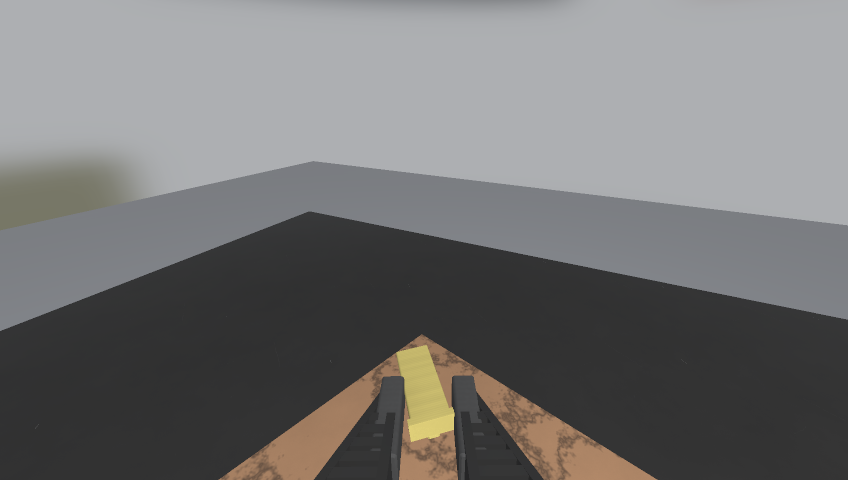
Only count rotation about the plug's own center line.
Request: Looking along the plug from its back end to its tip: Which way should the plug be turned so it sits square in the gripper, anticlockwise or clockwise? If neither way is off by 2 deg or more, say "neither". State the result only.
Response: Clockwise

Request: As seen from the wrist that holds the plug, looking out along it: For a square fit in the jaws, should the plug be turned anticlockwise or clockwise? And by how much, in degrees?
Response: Clockwise, 6 deg

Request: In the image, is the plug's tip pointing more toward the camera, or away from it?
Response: Away

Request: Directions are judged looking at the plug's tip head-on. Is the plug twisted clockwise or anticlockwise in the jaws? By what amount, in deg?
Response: Clockwise, 6 deg
